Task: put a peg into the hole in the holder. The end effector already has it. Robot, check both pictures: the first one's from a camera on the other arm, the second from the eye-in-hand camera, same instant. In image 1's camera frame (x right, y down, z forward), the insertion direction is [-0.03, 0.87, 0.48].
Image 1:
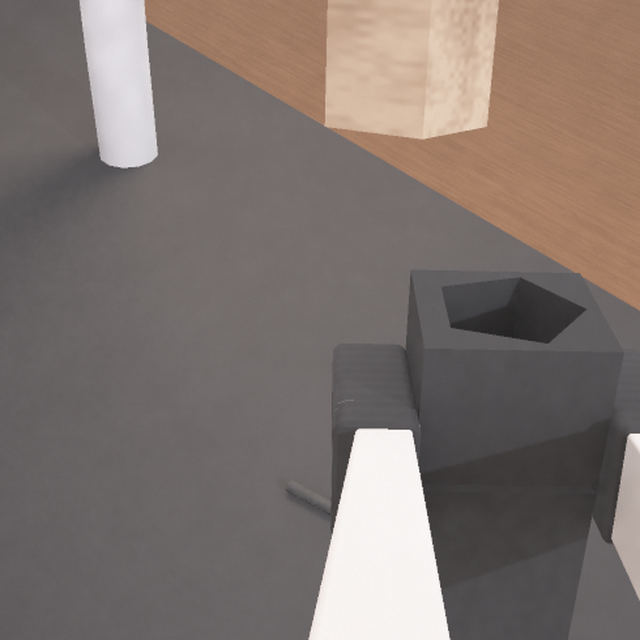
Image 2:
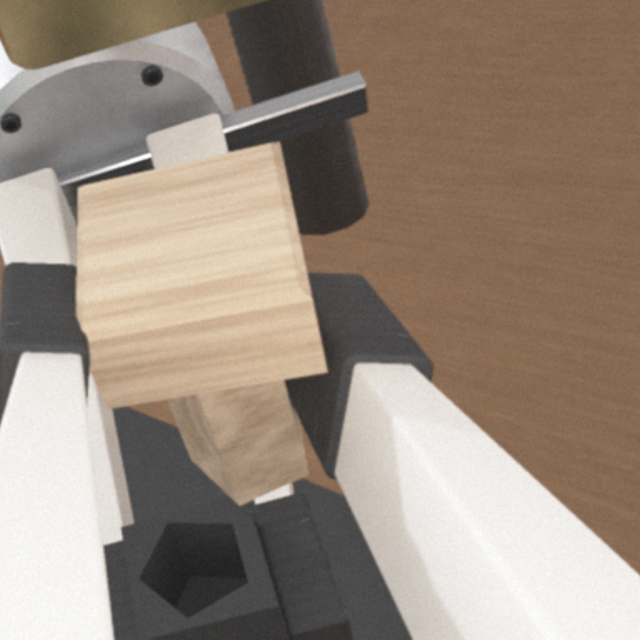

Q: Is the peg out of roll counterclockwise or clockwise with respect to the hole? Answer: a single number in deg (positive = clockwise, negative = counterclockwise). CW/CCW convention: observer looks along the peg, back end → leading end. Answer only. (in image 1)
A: 8
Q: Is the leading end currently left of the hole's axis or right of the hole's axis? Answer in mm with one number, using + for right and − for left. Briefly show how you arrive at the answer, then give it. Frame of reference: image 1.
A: Leading end at [400, 121], hole at [509, 307]
Gap along the axis ≈ 21.1 mm
Pushed straight in, it lands at [390, 310]
Its miss has a component of 117.9 px left
Scale that way ≈ 8.98 px/mm
Offset = 117.9 / 8.98 = 13.1 mm
Final answer: -13.1
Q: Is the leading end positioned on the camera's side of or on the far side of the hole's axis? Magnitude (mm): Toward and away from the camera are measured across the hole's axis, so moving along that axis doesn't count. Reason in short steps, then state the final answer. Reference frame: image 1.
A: Image 1: leading end at [400, 121], hole at [509, 307]
Image 2: leading end at [252, 450], hole at [194, 564]
Let g be the gap along the axis, d the offset away from image 1's camera, and s the offset to the right in image 1
s ≈ -13.1 mm
In image 1 it looks 17.3 mm out along the axis: 0.9 g + 0.43 d + 0.03 s = 17.3
In image 2 it looks 10.8 mm out along the axis: 0.55 g - 0.8 d + 0.25 s = 10.8
Solving: g = 21.1 mm, d = -3.1 mm
Final answer: camera's side, 3.1 mm
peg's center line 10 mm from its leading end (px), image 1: [406, 15]
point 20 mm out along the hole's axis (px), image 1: [530, 132]
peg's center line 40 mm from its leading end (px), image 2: [189, 257]
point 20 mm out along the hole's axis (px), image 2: [162, 488]
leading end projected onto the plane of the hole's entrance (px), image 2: [278, 534]
